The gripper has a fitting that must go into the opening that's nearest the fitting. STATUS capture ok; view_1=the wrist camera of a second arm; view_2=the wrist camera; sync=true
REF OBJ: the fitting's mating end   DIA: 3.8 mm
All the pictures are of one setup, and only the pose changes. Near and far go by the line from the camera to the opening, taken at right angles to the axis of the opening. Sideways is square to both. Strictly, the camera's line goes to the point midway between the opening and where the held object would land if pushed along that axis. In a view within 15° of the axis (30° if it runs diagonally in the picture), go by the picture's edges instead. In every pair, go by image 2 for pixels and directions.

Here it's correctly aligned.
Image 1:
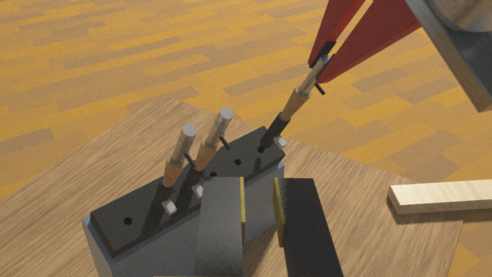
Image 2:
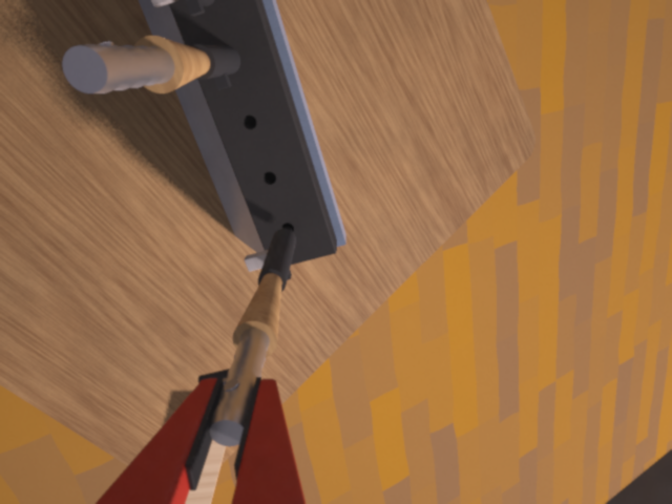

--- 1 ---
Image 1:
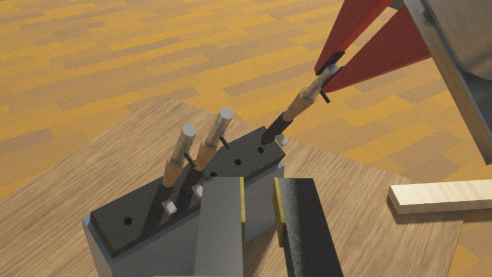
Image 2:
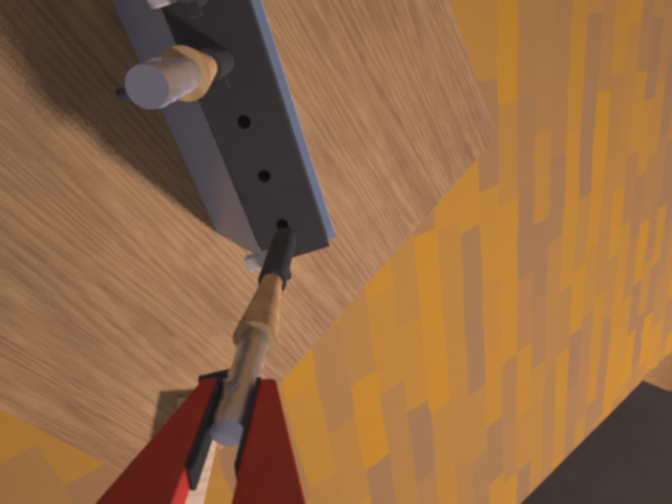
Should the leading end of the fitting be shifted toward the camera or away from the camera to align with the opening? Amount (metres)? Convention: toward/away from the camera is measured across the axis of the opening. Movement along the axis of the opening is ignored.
Away, 0.0004 m
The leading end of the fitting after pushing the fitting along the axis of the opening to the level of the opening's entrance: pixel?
(286, 223)

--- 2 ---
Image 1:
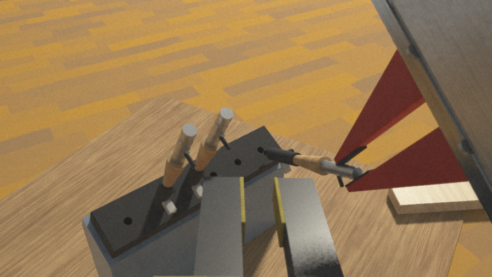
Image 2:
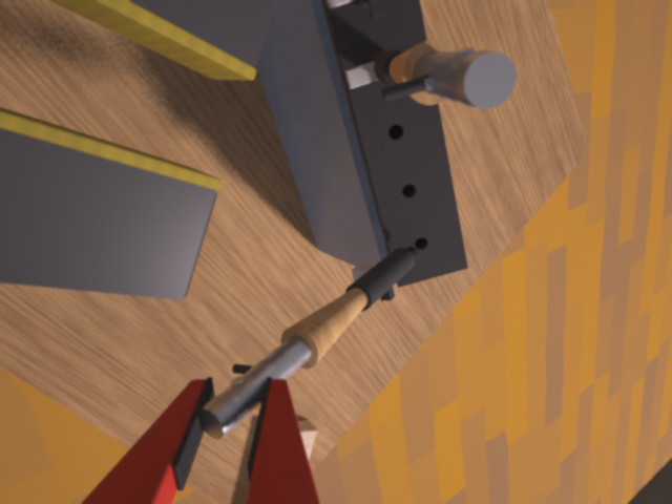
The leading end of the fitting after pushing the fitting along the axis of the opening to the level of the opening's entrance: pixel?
(409, 248)

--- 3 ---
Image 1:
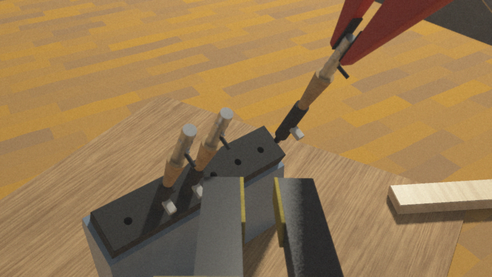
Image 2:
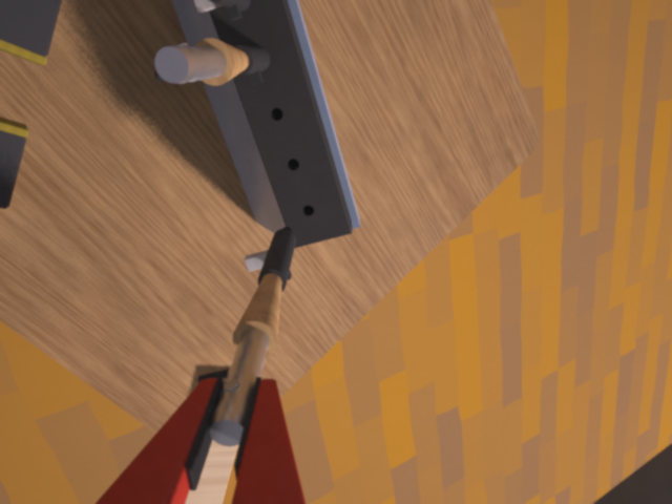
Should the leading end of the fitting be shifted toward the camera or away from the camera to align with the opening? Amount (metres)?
Toward, 0.0017 m
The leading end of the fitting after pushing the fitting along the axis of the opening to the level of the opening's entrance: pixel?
(293, 210)

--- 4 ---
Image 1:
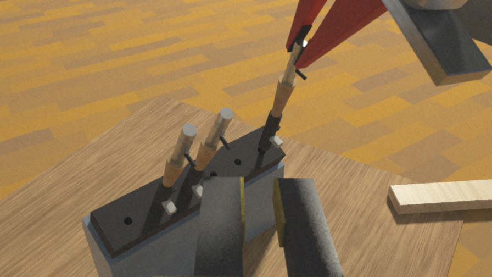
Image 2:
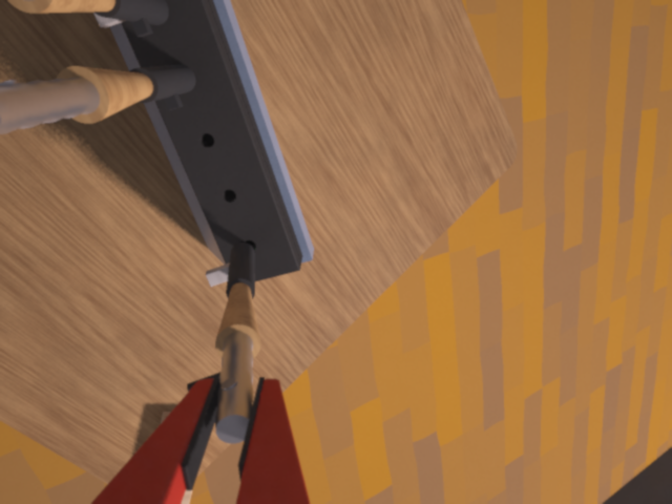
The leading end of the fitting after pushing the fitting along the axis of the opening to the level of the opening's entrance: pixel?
(243, 245)
